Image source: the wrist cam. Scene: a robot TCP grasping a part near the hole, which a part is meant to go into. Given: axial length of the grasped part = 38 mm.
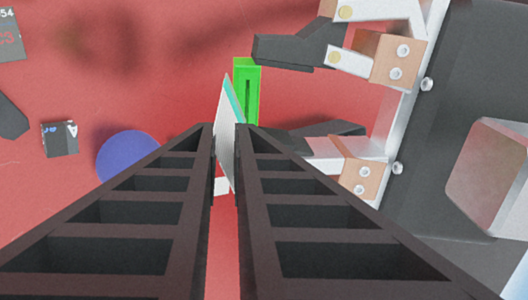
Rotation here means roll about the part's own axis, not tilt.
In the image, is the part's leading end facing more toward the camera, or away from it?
Away

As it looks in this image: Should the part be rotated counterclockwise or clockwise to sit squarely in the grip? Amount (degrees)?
21.8° clockwise
